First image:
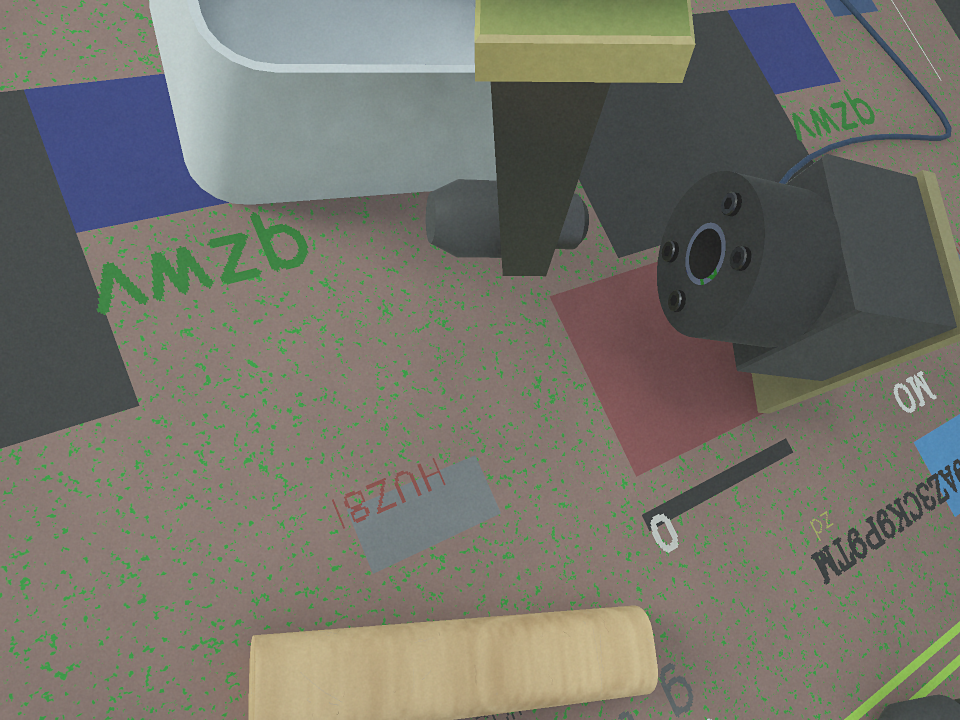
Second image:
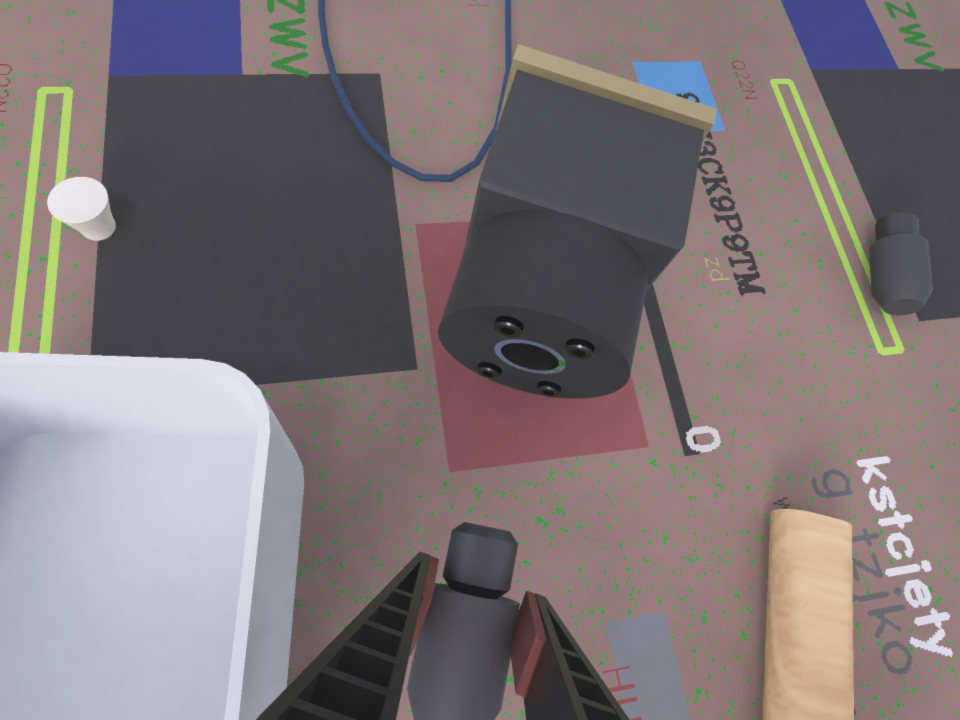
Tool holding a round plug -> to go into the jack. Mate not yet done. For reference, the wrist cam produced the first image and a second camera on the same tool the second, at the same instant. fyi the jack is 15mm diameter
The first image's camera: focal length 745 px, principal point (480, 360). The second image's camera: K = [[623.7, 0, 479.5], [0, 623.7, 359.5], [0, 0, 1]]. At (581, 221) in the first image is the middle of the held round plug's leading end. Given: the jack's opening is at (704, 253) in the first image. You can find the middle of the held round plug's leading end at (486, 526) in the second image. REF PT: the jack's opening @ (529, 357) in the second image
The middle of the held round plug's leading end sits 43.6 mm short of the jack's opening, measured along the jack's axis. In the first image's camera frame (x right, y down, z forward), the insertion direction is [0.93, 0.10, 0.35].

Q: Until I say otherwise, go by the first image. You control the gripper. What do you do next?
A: Swing the round plug's tail end 8.3 degrees up in the image and 3.7 degrees towards the camera, pivoting on its tip. Move the round plug 0.25 cm down in the image and 0.36 cm away from the camera. Then guide it straight in.
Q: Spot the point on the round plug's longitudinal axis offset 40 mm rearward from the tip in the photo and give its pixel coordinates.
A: (435, 217)
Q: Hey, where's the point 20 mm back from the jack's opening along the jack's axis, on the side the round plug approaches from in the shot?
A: (647, 243)
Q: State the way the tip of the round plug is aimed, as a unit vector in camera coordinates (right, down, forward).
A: [0.96, -0.02, 0.26]
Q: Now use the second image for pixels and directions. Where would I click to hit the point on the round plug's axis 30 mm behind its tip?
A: (458, 674)
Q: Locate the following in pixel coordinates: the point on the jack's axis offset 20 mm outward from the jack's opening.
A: (510, 431)
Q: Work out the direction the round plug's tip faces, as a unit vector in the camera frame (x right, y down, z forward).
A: [0.20, -0.95, 0.26]
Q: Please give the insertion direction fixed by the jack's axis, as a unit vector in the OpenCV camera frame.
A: [0.26, -0.88, 0.39]
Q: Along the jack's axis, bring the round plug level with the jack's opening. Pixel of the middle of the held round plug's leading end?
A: (533, 350)
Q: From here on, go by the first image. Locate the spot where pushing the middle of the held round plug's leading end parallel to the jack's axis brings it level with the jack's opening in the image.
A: (714, 246)
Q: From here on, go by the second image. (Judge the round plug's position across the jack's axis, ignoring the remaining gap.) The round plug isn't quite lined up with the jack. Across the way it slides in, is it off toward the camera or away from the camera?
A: toward
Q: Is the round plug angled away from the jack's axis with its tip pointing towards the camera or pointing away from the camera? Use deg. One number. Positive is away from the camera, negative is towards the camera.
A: -8.1
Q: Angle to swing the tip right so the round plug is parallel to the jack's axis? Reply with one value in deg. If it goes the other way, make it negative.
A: 4.0
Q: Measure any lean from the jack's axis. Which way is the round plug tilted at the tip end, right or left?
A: Left
